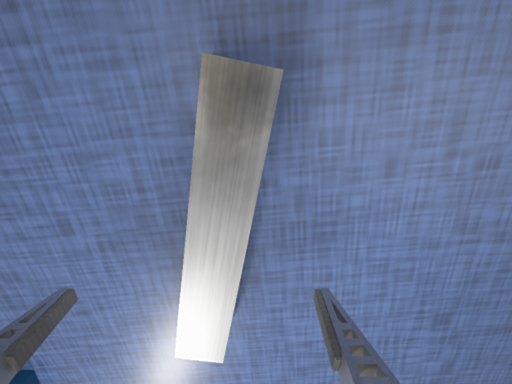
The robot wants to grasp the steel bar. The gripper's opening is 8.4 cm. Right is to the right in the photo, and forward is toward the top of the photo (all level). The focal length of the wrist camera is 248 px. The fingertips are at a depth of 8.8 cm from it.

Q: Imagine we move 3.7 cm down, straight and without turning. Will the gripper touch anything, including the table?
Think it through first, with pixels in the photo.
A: Path of the gripper's tip: (195, 293) to (212, 236)
Height above the table: 6.3 cm to 2.6 cm
Nothing is in the way.
Answer: No

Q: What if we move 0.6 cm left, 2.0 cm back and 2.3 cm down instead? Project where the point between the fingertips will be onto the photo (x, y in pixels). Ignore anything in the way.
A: (198, 289)

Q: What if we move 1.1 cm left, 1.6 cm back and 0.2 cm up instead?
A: (169, 329)

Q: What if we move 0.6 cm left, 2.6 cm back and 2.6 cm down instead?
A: (200, 293)
